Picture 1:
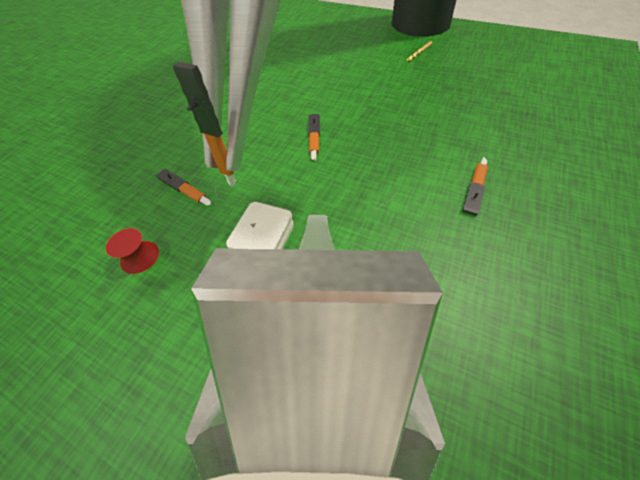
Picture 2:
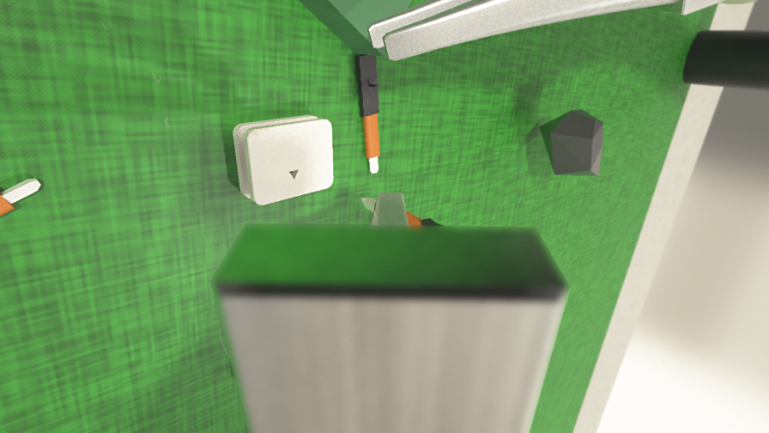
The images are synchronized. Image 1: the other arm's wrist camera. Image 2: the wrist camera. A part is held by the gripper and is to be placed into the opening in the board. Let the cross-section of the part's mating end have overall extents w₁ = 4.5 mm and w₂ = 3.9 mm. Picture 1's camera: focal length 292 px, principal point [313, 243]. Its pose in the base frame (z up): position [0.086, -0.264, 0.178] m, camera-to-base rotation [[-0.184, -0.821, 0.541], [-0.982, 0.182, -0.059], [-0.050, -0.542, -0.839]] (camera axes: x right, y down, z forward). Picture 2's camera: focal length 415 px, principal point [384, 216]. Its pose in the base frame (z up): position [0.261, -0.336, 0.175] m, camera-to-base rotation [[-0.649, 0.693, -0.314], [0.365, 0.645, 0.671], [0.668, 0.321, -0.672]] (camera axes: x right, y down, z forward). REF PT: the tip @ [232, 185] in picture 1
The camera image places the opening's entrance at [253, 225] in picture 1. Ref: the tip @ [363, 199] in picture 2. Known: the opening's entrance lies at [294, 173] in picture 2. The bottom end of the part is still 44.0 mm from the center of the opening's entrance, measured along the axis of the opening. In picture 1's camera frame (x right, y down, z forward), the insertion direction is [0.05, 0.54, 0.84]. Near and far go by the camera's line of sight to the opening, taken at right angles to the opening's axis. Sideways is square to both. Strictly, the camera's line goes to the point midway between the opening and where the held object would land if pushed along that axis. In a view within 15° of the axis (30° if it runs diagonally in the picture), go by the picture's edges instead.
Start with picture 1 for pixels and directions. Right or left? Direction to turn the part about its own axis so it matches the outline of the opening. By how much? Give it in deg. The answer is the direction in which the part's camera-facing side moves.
Can't tell exactly from this view: probably between 9° left and 19° right. I'd look again from closer, or from another side.

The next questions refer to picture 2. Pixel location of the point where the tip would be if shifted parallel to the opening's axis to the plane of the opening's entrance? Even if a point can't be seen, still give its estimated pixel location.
[302, 171]

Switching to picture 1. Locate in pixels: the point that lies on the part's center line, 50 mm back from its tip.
[198, 99]

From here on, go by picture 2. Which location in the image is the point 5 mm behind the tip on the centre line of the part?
[371, 204]

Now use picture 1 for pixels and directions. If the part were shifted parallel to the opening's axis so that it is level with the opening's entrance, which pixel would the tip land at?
[250, 230]

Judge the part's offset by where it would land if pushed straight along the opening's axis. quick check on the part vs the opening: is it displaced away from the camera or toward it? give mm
toward the camera, 3 mm

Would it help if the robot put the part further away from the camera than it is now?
Yes

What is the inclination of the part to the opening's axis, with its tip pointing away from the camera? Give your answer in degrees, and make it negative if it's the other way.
-4

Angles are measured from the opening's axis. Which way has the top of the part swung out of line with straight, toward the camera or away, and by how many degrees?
Away from the camera, 4°

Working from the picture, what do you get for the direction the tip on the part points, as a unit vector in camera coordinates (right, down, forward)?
[0.07, 0.59, 0.81]

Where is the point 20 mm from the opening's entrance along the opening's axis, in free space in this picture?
[246, 206]

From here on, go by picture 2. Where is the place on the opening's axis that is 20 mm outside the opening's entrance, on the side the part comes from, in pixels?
[318, 185]
